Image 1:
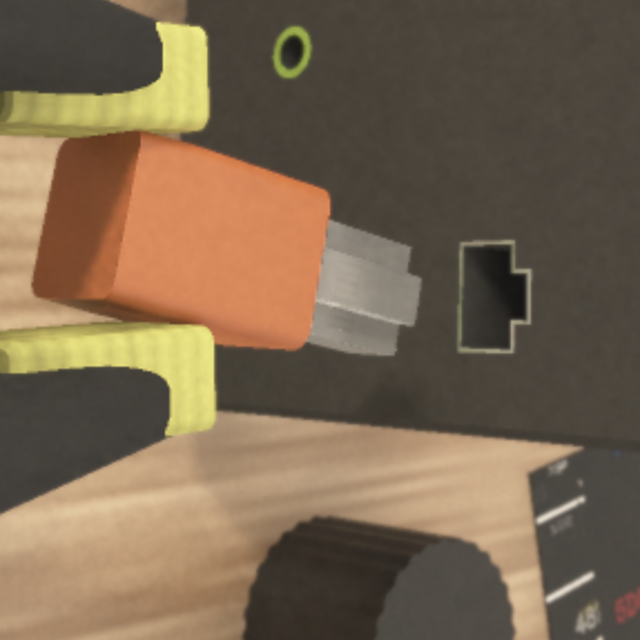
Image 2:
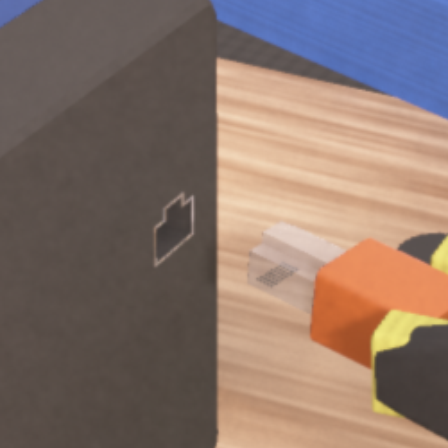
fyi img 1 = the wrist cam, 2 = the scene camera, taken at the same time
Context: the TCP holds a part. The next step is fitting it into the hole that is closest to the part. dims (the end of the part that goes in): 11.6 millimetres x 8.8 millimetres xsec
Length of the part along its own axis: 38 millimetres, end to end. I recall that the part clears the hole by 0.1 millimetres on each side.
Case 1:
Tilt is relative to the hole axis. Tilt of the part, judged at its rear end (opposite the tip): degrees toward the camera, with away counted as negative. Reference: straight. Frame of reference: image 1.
-4°
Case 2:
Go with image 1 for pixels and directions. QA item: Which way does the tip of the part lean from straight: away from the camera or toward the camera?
The tip leans 4° toward the camera.
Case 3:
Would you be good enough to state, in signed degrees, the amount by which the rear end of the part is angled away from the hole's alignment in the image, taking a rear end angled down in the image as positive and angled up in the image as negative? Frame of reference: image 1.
-9°
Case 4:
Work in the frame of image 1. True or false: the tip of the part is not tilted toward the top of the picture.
True
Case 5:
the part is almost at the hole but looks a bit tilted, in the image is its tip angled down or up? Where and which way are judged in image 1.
its tip is angled down.
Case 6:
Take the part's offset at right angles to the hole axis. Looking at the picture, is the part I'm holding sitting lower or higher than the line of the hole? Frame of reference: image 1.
lower
